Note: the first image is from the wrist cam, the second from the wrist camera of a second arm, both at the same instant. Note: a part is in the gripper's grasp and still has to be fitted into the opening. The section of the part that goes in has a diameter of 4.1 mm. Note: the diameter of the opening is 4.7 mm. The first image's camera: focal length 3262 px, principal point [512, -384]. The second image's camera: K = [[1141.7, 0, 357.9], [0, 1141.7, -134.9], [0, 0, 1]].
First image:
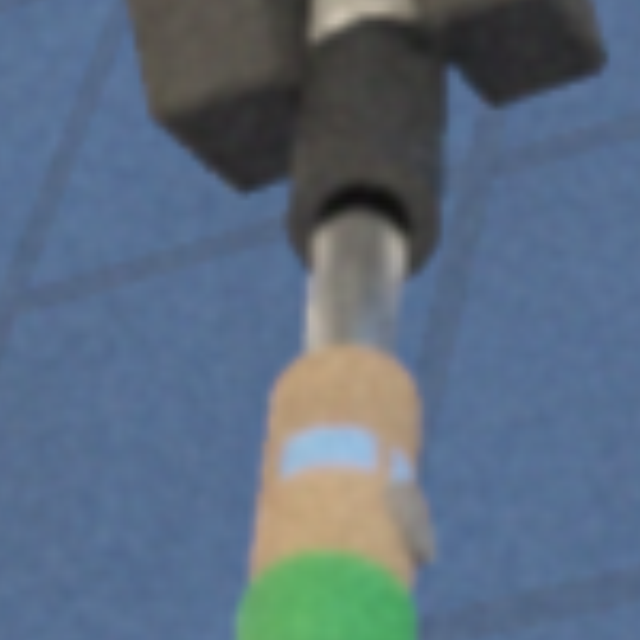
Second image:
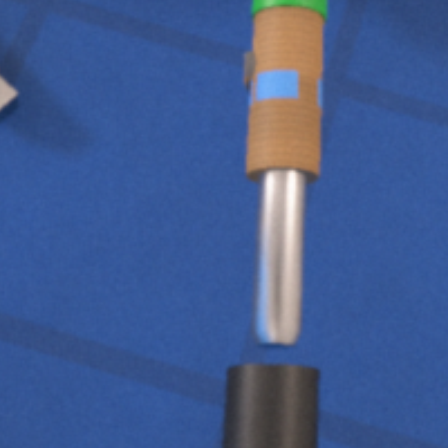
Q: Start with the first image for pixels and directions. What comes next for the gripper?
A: It's lined up and straight, so slide it straight in.
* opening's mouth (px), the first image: [363, 223]
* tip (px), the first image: [359, 243]
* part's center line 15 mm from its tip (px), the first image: [343, 428]
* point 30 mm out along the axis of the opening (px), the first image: [326, 627]
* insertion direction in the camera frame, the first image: [0.00, -0.35, 0.94]
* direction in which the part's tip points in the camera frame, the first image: [0.00, -0.35, 0.94]
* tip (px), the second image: [275, 345]
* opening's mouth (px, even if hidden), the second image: [273, 369]
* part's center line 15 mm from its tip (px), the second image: [283, 160]
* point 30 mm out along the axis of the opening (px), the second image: [289, 18]
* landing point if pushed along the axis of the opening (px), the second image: [274, 369]
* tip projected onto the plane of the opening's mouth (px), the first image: [361, 223]
